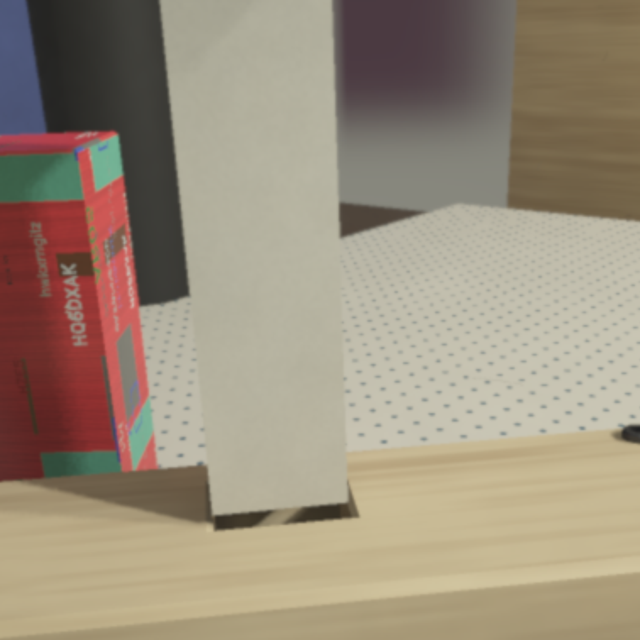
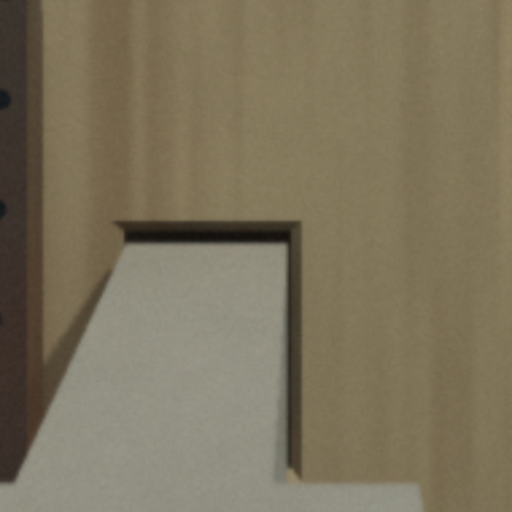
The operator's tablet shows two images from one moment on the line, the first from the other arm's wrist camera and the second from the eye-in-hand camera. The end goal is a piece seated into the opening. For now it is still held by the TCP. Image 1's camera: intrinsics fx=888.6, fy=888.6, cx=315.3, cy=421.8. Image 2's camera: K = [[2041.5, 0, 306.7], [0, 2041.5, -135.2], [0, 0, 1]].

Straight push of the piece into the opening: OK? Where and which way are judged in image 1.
Yes. It's lined up and straight, so slide it straight in.
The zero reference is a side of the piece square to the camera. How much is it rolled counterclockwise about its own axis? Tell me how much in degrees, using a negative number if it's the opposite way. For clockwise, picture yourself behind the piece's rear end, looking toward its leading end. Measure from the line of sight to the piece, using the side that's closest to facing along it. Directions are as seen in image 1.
3
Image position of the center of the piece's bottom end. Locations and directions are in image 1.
[277, 487]
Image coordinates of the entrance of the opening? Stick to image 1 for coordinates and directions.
[279, 498]
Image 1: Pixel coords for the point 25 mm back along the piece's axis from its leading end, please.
[265, 322]
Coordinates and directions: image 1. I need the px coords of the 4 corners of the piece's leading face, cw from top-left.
[211, 473], [334, 461], [348, 502], [212, 515]
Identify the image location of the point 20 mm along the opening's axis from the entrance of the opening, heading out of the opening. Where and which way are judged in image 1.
[271, 370]
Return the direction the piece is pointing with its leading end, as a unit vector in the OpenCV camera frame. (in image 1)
[0.04, 0.92, 0.40]
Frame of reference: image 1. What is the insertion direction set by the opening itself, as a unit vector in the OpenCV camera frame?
[0.04, 0.92, 0.40]
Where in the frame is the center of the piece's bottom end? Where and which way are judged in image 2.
[206, 360]
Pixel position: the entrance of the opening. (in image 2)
[206, 352]
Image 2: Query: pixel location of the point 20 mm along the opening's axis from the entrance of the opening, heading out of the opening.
[193, 419]
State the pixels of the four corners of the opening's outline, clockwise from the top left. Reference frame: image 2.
[122, 232], [291, 232], [291, 472], [122, 471]
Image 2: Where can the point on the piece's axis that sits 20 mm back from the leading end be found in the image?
[192, 431]
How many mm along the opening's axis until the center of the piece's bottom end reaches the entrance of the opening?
2 mm
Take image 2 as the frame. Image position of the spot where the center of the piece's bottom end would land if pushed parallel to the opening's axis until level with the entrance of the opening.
[208, 355]
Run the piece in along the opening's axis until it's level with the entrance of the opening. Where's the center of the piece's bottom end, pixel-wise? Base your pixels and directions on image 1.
[277, 498]
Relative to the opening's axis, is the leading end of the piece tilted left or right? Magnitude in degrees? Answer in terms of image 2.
0°
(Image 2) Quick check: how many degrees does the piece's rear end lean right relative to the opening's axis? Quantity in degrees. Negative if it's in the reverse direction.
0
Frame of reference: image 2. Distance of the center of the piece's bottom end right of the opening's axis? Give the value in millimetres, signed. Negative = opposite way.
0
